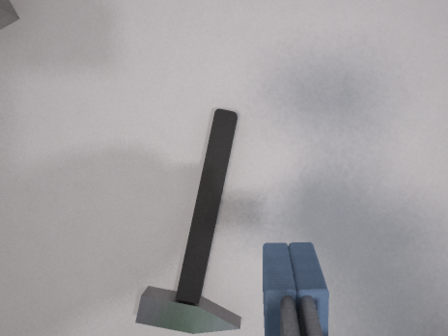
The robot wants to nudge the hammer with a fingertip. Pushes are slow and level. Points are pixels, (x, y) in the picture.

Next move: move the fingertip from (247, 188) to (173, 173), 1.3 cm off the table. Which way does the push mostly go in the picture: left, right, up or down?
left

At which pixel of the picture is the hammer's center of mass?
(184, 298)

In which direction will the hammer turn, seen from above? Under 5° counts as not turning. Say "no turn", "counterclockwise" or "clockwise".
counterclockwise
